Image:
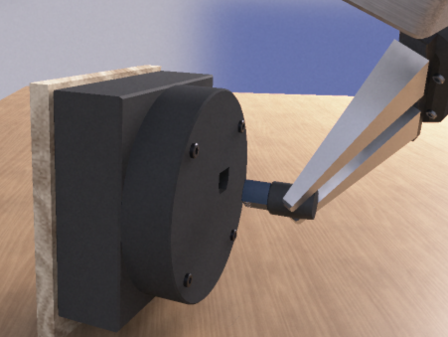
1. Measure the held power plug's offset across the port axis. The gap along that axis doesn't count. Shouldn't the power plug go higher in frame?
Yes
